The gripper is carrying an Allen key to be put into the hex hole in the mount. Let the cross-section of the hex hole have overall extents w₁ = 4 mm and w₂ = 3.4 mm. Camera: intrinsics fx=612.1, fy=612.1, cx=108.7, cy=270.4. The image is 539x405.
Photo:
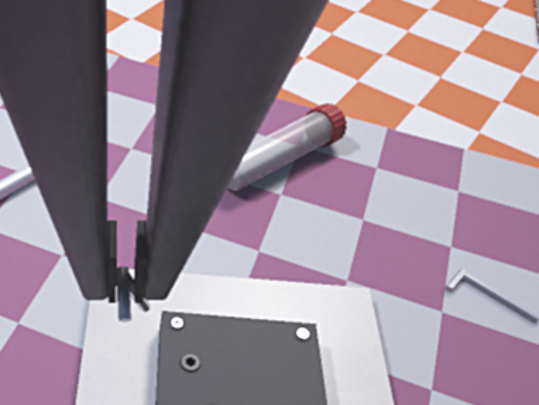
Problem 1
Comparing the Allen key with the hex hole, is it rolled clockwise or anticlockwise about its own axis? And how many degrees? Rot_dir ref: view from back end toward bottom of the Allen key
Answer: Hard to tell from this view: somewhere between 15 degrees clockwise and 23 degrees anticlockwise. I'd look again from closer, or from another side.

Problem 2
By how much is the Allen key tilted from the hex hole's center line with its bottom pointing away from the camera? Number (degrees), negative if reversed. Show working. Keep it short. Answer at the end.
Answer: Bottom at (145, 307)
30 mm back along its center line: (124, 276)
If it were straight, that would be at (152, 237)
The difference has a component of 36.9 px nearer to the camera
At about 3.23 px/mm, that's 36.9 / 3.23 = 11.4 mm
Its back end leans asin(11.4 / 30) = 22° that way, so its bottom points further from the camera
Answer: +22

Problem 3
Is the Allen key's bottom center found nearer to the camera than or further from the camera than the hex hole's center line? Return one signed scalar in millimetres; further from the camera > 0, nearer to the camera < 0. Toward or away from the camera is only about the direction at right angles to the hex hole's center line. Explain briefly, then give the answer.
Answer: Bottom at (145, 307), hex hole at (190, 361)
Gap along the axis ≈ 36.8 mm
Pushed straight in, it lands at (138, 371)
Its miss has a component of 18.8 px nearer to the camera
Scale that way ≈ 2.65 px/mm
Offset = 18.8 / 2.65 = 7.1 mm
Answer: -7.1

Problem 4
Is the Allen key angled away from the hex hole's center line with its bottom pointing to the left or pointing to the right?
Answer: Right
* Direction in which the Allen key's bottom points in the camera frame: [0.22, 0.30, 0.93]
